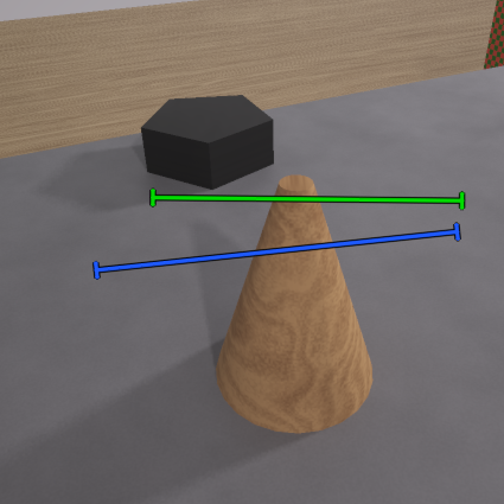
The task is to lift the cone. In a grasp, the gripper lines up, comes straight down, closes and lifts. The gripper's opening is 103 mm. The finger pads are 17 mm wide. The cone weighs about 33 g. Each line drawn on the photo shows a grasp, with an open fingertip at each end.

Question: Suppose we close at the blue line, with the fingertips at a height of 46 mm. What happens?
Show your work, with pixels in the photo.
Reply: Open fingertips: (96, 270) and (457, 231)
Way in: clear.
The fingers overlap it by 22 mm from their tips.
Width at the pads: 21 mm
Once gripped, the pads press on it about 15° from head-on.
Weight: about 33 g
Center of mass: (294, 320), 1 mm horizontally from the middle of where it's gripped
The pads can hold that.
Answer: It's held firmly, and lifts cleanly.
